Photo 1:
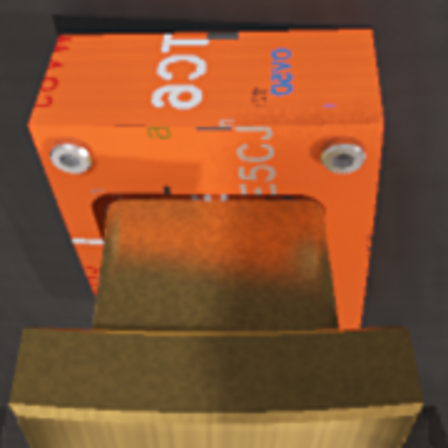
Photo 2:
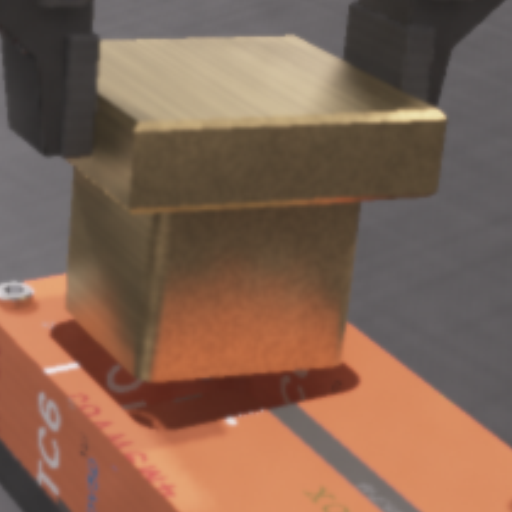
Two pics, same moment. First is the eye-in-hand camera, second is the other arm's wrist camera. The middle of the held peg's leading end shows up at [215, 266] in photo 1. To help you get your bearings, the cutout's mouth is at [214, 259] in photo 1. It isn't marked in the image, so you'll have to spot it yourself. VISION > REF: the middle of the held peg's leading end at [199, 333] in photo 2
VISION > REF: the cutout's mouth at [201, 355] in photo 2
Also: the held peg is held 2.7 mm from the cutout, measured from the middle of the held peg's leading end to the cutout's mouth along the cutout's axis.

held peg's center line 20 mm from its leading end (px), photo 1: [215, 369]
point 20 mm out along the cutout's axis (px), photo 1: [204, 363]
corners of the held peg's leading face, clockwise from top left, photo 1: [105, 199], [325, 199], [306, 319], [123, 319]
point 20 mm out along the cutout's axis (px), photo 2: [208, 235]
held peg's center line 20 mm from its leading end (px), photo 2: [211, 207]
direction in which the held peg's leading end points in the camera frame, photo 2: [-0.06, 0.92, 0.38]
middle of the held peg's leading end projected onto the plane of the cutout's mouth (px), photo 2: [199, 348]
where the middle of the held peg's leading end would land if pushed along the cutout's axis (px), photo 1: [216, 253]
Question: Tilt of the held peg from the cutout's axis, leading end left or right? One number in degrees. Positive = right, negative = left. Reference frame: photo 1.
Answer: -4
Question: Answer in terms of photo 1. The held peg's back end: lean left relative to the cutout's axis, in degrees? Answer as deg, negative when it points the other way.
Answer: -4
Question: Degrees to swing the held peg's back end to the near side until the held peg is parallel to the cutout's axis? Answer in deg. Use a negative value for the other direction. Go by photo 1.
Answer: -5
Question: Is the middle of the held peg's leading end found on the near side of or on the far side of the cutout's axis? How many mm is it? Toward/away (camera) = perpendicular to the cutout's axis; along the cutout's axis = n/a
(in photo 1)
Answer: near side, 2.1 mm
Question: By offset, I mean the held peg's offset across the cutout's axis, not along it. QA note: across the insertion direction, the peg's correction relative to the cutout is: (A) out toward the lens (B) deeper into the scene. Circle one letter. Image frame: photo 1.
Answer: B
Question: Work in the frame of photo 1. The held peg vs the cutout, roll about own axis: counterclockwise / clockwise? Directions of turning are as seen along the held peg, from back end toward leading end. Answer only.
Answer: clockwise
